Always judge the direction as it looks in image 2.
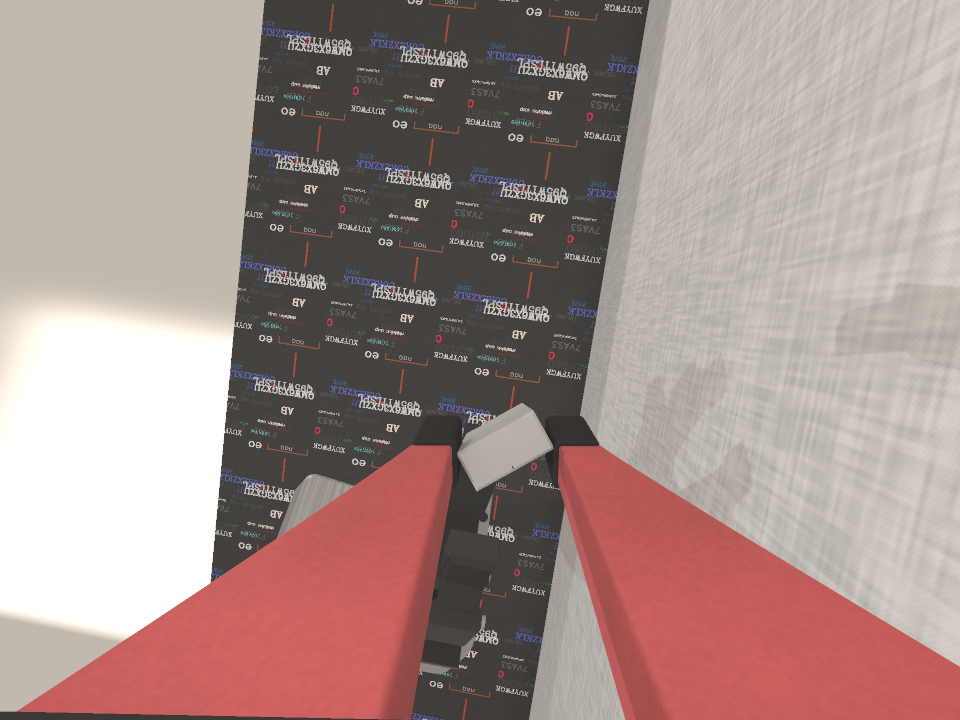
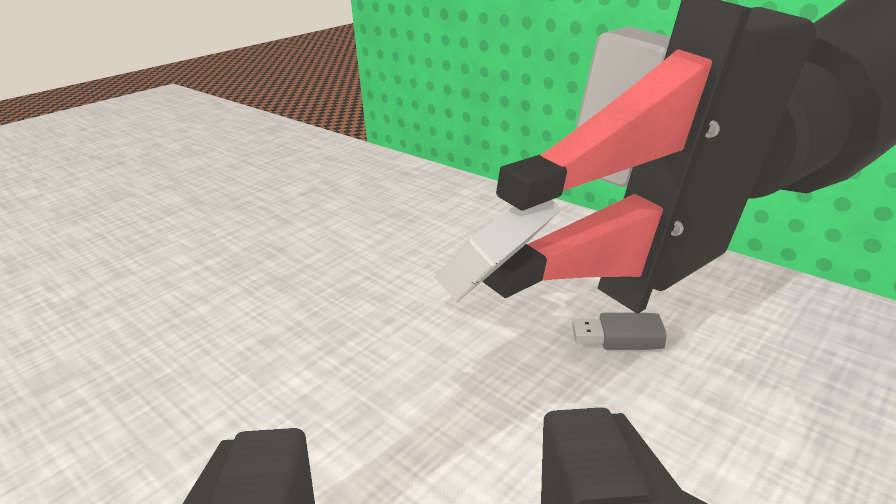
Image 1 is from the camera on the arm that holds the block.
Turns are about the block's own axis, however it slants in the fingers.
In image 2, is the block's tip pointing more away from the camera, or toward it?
toward

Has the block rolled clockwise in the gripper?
yes
